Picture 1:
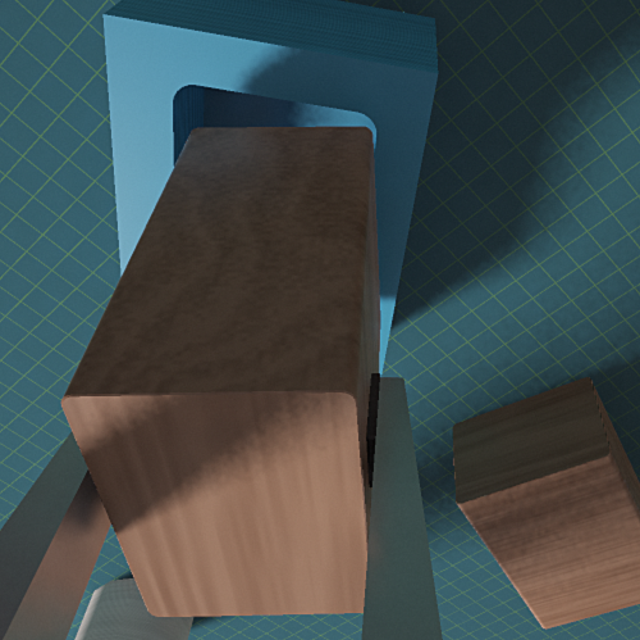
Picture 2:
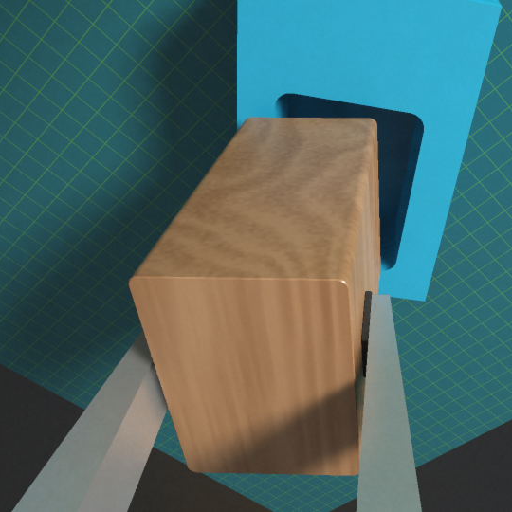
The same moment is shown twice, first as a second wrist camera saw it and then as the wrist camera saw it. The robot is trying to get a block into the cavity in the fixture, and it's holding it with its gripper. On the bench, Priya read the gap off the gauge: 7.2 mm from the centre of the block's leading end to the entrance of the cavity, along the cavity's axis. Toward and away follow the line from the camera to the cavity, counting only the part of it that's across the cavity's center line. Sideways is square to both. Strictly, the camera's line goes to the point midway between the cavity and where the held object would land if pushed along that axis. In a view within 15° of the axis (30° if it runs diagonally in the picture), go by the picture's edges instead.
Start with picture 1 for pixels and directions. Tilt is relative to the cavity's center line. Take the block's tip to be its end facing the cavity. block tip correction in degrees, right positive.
2

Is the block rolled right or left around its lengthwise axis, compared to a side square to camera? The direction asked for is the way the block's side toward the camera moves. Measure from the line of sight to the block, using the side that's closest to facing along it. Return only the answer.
Left

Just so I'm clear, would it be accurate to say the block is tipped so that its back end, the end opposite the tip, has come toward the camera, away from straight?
No

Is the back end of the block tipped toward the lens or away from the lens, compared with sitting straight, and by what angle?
Away from the lens, 2°

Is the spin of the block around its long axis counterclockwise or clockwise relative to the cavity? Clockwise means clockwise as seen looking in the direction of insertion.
Counterclockwise

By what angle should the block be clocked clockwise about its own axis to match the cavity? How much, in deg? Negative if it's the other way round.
10
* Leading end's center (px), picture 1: (294, 235)
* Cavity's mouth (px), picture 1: (269, 220)
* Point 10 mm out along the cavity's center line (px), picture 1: (263, 238)
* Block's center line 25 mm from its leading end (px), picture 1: (283, 293)
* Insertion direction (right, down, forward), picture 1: [0.00, -0.59, 0.80]
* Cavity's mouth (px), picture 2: (340, 191)
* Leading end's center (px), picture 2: (317, 200)
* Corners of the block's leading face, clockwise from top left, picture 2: (243, 116), (377, 118), (380, 271), (267, 270)
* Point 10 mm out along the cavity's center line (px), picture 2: (338, 205)
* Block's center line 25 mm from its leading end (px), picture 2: (305, 237)
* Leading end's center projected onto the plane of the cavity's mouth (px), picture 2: (320, 190)
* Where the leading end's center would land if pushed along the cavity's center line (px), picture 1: (297, 221)
